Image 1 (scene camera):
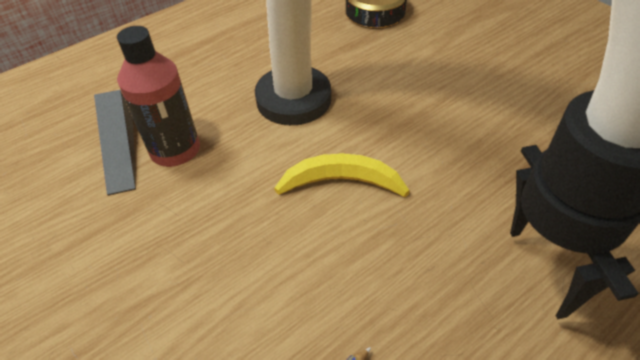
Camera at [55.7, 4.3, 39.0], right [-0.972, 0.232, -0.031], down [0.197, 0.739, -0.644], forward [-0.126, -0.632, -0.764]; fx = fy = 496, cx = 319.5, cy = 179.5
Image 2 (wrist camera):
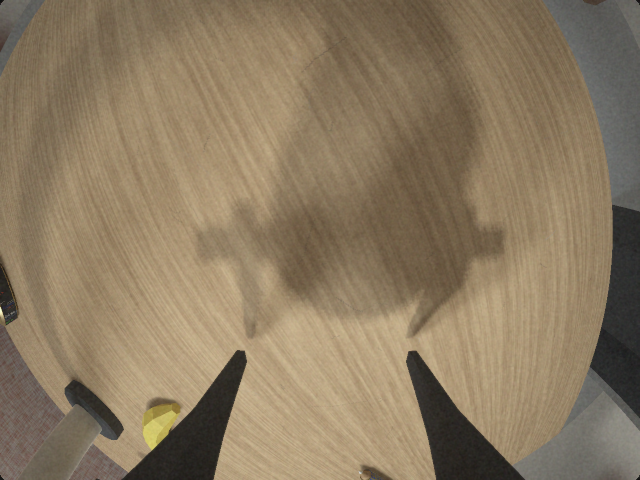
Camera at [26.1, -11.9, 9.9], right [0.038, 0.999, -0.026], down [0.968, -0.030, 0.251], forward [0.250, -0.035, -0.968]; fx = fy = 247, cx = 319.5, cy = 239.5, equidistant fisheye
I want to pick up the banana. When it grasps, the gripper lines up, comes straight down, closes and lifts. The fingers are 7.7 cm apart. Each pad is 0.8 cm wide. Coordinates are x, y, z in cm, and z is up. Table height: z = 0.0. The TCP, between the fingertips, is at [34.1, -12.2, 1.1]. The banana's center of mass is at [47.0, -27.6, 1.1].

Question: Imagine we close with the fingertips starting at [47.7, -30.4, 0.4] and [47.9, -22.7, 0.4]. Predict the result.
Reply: It's held firmly, and lifts cleanly.
